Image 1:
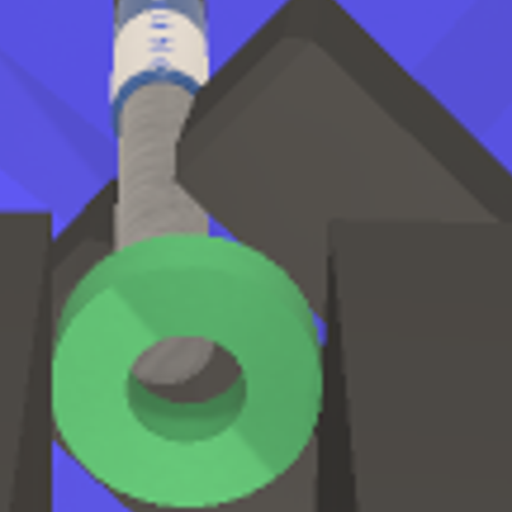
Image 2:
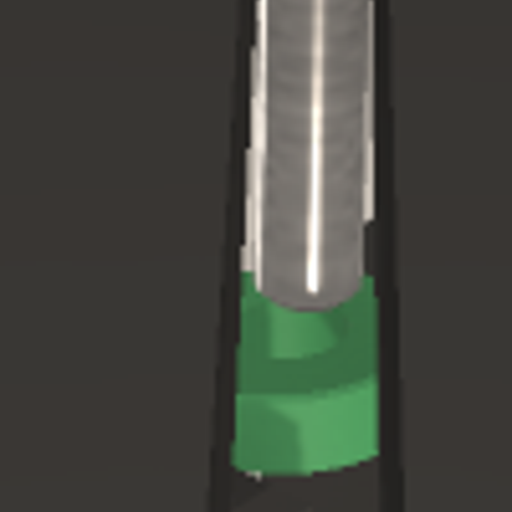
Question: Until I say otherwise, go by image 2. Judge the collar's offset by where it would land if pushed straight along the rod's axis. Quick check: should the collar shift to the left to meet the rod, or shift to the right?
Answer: It should shift to the right.
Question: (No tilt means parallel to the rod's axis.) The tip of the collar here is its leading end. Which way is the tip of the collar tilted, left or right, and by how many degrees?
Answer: Left, 4 degrees
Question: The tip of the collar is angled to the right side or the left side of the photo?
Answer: It is angled to the left side.
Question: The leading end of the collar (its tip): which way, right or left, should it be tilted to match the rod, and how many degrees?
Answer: Right, 4°
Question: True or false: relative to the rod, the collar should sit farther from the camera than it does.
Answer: True
